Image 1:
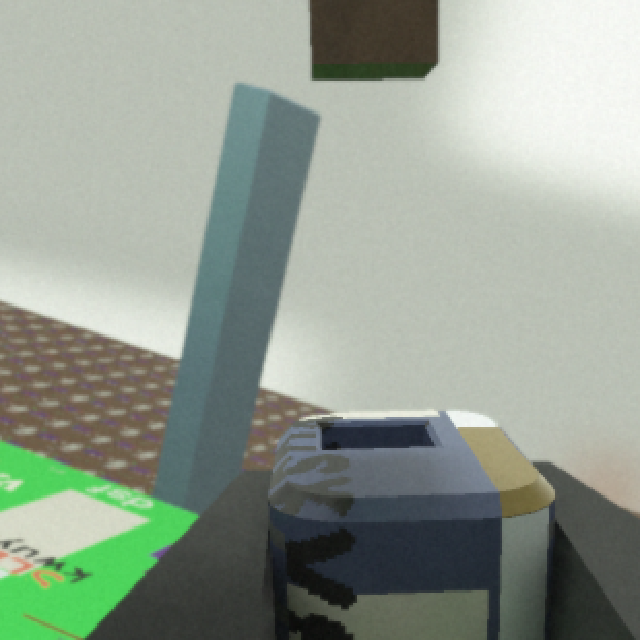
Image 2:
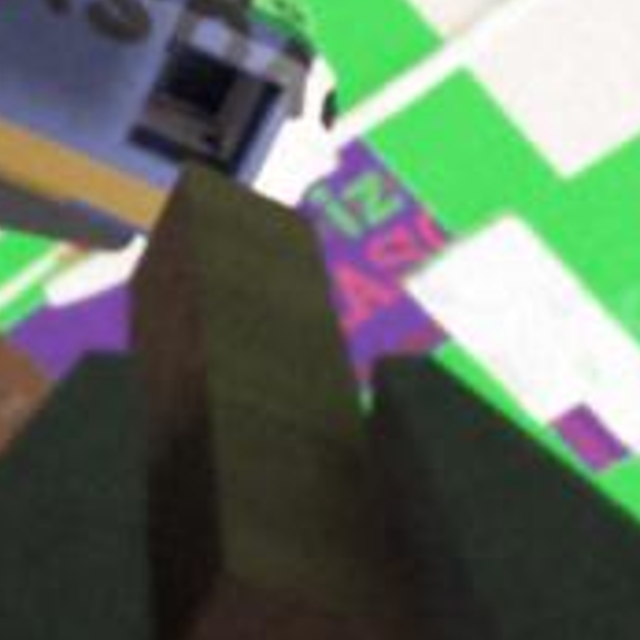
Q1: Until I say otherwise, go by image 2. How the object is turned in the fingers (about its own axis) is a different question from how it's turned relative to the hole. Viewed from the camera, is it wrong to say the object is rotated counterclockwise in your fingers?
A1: Yes
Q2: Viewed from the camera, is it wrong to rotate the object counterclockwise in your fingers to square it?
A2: No
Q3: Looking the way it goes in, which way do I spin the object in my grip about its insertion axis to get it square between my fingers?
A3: Counterclockwise
